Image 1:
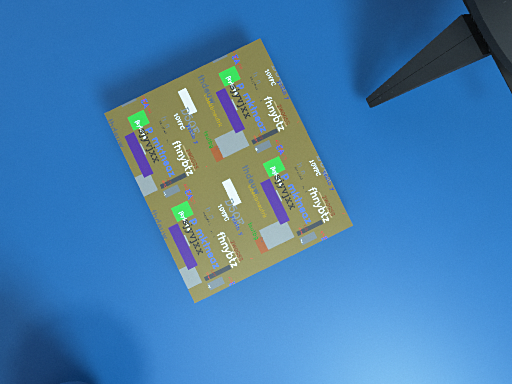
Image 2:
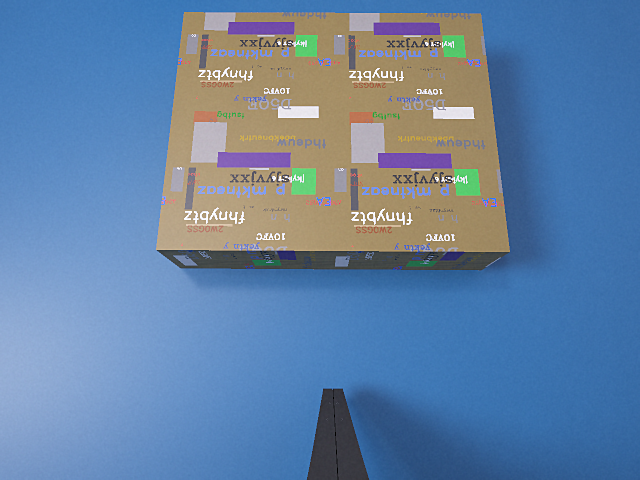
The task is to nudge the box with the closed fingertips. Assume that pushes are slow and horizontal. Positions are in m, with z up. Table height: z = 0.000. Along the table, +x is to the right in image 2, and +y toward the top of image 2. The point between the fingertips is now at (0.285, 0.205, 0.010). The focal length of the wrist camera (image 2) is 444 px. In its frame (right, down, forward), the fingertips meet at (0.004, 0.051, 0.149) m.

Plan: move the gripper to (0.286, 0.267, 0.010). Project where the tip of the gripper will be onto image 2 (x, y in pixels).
(334, 217)

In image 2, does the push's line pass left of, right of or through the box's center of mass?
Through it

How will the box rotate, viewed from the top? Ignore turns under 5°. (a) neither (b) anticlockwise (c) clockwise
a

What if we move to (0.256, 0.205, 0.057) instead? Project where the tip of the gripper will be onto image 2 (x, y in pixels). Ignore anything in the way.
(214, 400)

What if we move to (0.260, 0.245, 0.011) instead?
(262, 273)

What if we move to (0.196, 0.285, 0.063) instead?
(12, 91)
